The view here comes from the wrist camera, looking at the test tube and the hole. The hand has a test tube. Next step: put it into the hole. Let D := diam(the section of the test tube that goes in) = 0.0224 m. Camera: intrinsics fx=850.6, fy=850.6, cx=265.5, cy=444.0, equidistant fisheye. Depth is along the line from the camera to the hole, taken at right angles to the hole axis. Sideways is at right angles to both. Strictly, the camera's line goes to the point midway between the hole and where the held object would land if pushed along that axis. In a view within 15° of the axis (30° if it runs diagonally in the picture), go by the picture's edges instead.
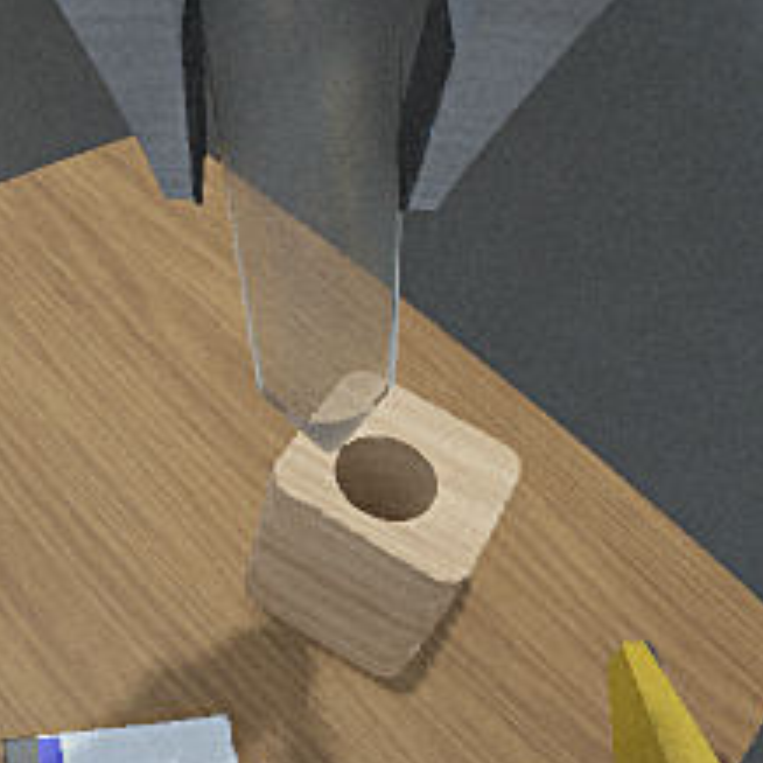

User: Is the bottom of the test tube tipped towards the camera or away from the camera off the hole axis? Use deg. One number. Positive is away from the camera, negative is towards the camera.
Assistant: 9

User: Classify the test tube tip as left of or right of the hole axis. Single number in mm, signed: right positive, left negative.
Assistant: -12.9

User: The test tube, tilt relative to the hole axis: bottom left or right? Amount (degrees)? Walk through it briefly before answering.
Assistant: Bottom at [330, 439]
50 mm back along its center line: [316, 220]
If it were straight, that would be at [404, 209]
The difference has a component of 75.9 px left
At about 7.39 px/mm, that's 75.9 / 7.39 = 10.3 mm
Its back end leans asin(10.3 / 50) = 12° that way, so its bottom points right
=> right, 12 deg

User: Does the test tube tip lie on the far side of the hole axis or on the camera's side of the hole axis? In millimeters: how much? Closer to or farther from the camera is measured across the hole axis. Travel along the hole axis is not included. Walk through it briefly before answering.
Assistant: Bottom at [330, 439], hole at [386, 476]
Gap along the axis ≈ 26.0 mm
Pushed straight in, it lands at [302, 521]
Its miss has a component of 71.7 px towards the camera
Scale that way ≈ 3.78 px/mm
Offset = 71.7 / 3.78 = 19.0 mm
=> camera's side, 19.0 mm

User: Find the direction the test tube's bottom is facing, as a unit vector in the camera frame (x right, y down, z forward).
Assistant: [0.09, 0.58, 0.81]
